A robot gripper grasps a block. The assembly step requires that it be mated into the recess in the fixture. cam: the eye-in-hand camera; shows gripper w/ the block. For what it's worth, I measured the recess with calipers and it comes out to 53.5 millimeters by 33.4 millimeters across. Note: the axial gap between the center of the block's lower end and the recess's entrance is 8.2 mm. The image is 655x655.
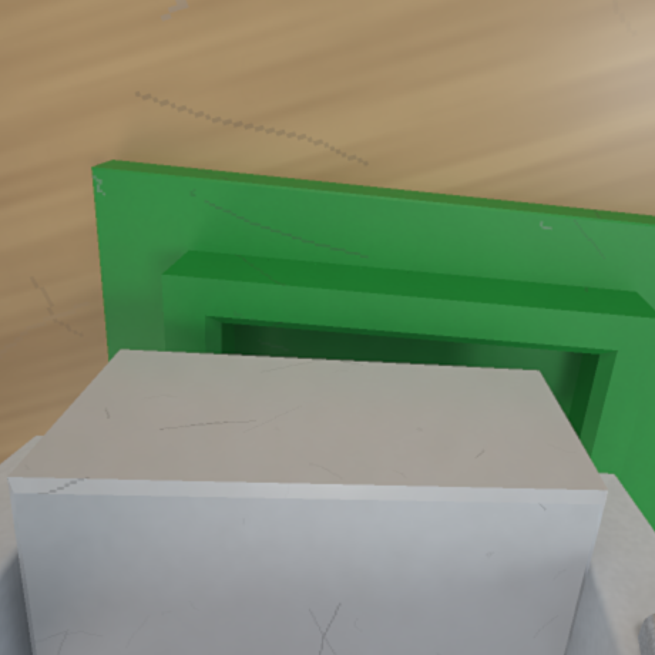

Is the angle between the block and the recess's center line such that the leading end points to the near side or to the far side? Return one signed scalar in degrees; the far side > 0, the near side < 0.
2

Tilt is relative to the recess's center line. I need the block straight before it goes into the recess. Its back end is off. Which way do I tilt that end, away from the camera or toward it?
Away from the camera.

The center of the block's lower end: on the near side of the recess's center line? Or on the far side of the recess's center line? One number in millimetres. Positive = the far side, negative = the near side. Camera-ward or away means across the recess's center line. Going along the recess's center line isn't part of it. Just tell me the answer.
-3

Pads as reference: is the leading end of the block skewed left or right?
Left

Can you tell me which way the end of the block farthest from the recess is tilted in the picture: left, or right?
Right

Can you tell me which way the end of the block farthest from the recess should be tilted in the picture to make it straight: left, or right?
Left

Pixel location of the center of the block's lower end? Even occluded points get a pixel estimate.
[333, 460]

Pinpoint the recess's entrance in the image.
[404, 444]

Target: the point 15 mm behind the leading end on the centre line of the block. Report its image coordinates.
[325, 548]

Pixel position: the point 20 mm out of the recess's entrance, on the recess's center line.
[403, 552]

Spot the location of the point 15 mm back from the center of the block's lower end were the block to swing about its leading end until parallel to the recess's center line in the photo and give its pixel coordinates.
[316, 551]

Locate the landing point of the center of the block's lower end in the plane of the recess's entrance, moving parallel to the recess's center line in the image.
[339, 424]
